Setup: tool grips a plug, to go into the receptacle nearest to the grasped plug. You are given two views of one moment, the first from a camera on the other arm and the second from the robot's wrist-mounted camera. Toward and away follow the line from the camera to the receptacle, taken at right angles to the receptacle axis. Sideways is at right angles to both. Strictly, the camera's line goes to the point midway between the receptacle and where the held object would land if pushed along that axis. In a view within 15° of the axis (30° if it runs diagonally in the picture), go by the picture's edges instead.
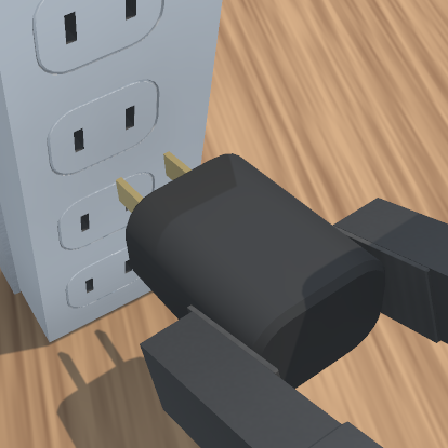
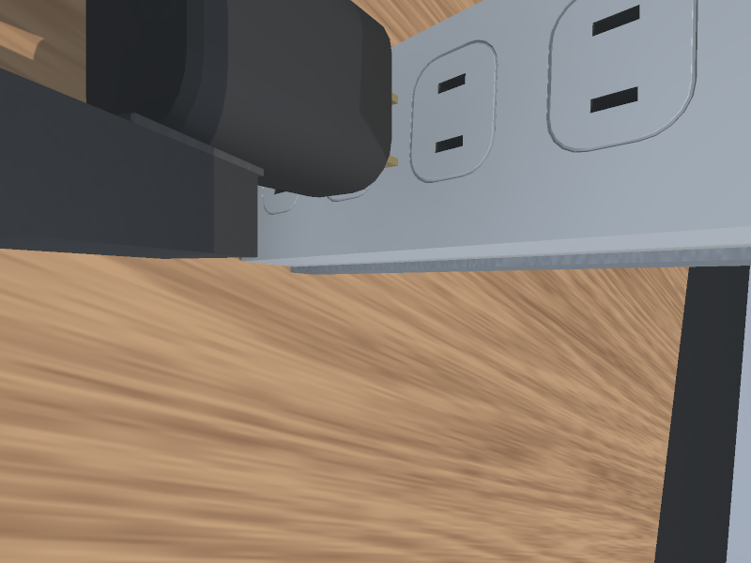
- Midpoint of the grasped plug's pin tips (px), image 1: [143, 175]
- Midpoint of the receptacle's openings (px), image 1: [104, 129]
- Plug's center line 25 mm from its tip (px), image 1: [215, 240]
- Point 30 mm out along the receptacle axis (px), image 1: [181, 230]
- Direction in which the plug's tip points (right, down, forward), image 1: [-0.48, -0.50, 0.72]
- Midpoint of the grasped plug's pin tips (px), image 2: [386, 134]
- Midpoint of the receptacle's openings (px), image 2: [450, 113]
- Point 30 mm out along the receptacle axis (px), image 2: [335, 57]
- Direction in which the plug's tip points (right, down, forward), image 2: [0.56, 0.00, 0.83]
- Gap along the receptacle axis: 8.9 mm
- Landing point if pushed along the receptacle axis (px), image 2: [414, 145]
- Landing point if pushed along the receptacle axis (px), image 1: [122, 148]

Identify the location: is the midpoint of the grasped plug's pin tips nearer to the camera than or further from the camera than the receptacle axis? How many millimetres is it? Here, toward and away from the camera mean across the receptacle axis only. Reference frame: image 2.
6.0 mm further

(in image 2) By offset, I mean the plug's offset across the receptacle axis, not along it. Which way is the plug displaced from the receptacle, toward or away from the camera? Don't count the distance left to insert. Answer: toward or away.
away

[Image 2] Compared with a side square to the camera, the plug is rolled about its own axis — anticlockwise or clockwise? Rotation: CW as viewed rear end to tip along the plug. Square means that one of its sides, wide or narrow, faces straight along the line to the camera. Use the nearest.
Anticlockwise

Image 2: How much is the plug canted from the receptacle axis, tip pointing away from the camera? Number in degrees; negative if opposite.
+13

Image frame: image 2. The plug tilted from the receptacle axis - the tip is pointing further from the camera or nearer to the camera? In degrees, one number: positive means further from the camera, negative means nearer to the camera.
+13

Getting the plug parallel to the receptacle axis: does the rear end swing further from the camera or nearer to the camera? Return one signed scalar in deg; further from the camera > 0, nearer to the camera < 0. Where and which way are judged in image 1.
+10
